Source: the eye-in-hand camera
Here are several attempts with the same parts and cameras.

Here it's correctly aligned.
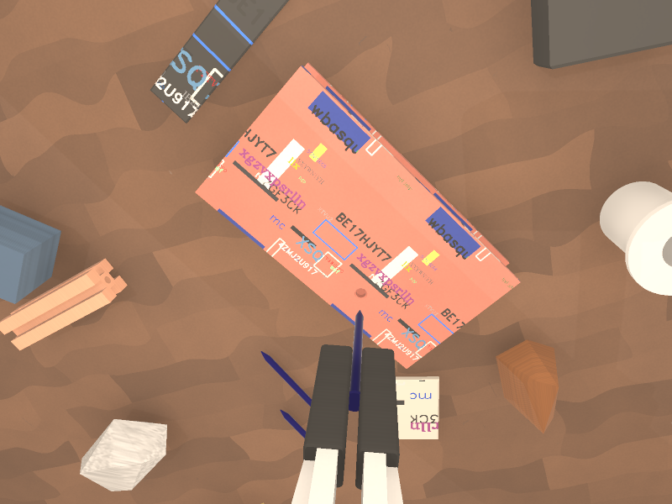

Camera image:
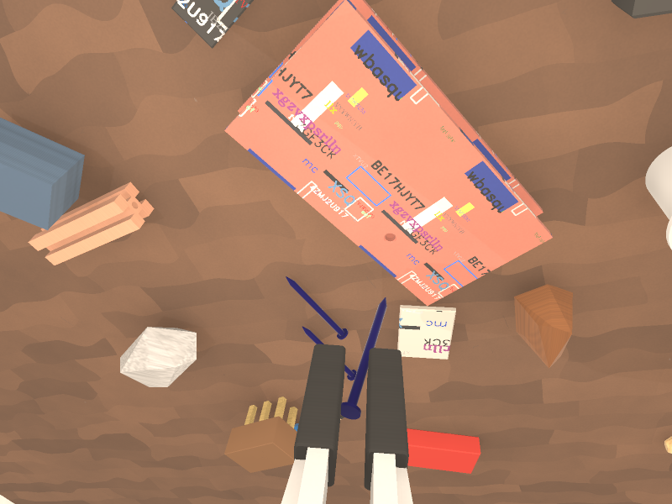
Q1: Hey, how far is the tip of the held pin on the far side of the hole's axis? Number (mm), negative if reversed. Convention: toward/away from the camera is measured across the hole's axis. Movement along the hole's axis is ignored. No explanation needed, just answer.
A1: 6.3
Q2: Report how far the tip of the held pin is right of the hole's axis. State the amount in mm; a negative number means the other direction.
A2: -0.6
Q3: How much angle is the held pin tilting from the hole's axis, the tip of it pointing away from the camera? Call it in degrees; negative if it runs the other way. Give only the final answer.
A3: 1
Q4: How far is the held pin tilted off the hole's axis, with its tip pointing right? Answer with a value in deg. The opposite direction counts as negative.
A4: 10
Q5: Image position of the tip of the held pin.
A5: [385, 297]

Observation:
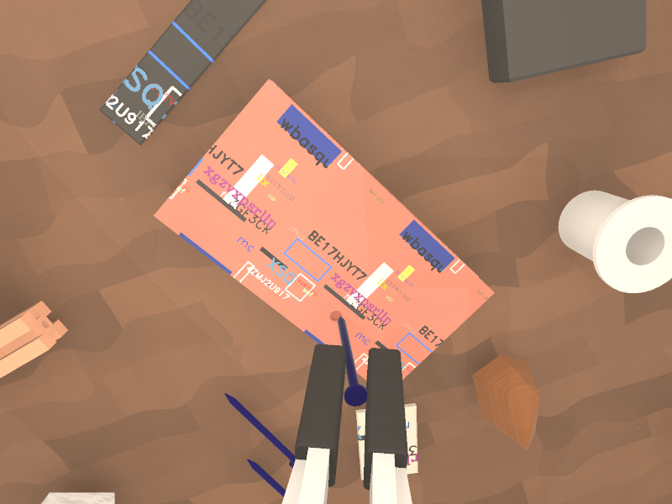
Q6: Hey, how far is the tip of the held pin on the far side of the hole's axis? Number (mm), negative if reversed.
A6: -0.1
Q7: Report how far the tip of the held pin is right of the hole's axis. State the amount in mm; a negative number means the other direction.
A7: 1.6
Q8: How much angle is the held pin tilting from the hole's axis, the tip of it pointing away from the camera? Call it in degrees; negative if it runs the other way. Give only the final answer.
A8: -1
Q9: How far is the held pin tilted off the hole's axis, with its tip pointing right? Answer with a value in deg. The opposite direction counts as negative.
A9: 0
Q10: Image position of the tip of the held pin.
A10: [340, 316]

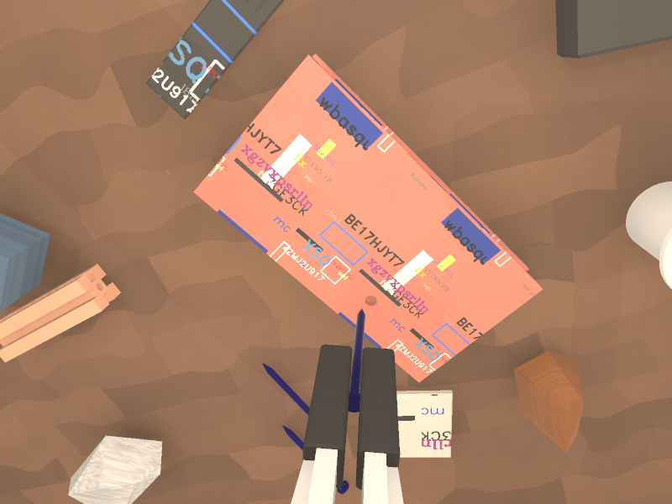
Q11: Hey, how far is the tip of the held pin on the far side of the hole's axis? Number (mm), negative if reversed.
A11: 3.1
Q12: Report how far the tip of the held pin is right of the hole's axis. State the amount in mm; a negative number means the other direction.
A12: -3.1
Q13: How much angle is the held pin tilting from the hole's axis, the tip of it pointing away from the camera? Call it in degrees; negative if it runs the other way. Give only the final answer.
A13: -2
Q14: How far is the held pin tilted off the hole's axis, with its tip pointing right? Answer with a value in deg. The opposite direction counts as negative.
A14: 1
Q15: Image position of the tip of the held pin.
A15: [361, 309]

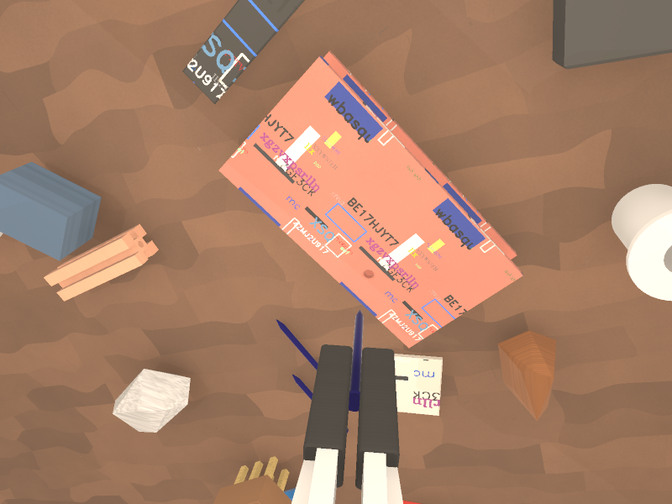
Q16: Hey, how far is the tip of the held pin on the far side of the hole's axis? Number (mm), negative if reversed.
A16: 0.3
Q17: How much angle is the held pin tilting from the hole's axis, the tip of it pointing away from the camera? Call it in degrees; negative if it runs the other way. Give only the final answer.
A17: 5
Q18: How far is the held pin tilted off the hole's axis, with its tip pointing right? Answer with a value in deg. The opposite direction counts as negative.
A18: -5
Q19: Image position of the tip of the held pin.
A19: [359, 310]

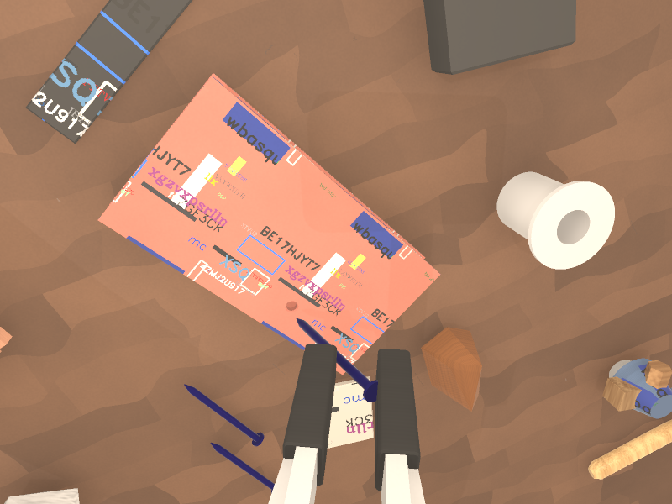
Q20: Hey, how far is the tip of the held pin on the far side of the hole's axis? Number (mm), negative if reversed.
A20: -1.3
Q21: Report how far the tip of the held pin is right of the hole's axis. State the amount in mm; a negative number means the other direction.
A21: 0.7
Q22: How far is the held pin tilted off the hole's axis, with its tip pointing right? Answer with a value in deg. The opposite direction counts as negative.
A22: -20
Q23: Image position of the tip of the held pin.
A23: [296, 318]

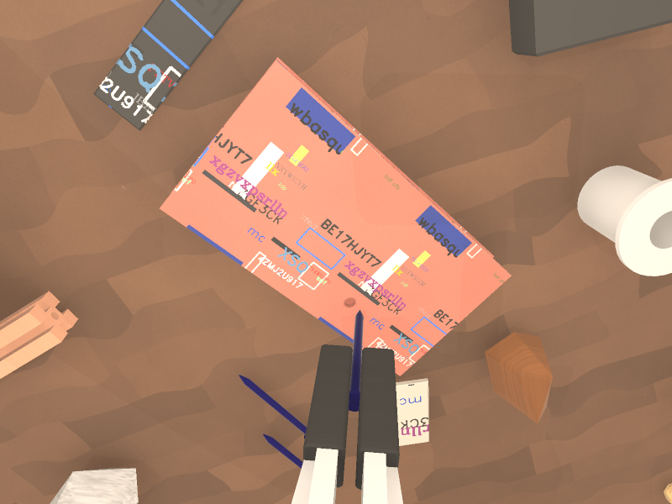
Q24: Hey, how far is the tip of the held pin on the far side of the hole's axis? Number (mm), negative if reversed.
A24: 3.4
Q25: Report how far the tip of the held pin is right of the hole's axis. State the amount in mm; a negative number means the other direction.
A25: 2.8
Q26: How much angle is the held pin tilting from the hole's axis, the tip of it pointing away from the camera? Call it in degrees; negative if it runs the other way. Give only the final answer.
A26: 2
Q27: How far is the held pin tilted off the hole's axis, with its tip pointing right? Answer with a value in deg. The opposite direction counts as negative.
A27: 9
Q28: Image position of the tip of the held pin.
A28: [359, 310]

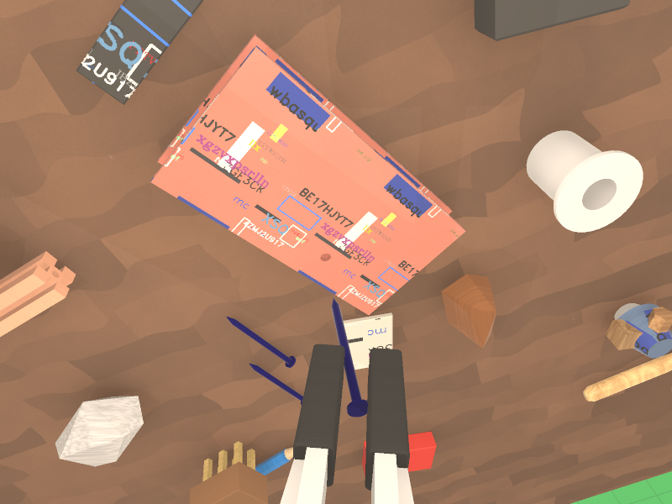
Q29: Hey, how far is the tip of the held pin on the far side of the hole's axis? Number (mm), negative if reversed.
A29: -3.6
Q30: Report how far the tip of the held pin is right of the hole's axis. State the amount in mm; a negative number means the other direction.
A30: -0.7
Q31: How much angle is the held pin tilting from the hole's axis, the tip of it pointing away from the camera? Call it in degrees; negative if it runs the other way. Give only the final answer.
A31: 1
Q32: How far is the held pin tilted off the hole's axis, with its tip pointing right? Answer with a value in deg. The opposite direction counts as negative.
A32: 0
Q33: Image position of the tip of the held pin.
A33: [333, 298]
